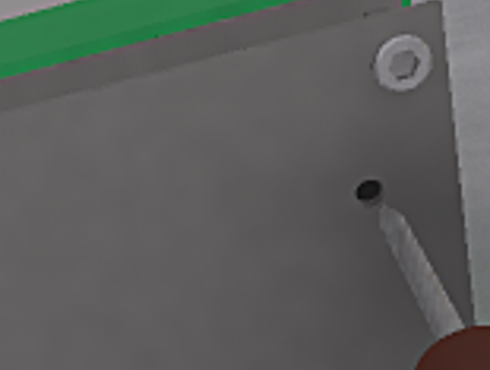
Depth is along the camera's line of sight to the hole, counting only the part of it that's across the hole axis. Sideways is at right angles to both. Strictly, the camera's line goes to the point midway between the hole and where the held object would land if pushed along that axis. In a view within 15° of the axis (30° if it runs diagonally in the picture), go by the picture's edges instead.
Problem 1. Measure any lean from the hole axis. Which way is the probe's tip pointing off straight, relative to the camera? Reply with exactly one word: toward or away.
toward

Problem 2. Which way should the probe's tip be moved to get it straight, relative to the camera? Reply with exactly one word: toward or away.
away

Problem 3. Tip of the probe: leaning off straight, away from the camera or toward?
Toward

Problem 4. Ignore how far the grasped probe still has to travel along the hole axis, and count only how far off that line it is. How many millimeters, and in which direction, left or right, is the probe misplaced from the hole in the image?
0.7 mm, right

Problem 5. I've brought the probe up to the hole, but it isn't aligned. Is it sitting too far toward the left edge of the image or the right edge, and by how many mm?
The right edge, 0.7 mm

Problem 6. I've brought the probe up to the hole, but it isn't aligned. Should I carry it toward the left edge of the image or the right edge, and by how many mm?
The left edge, 0.7 mm
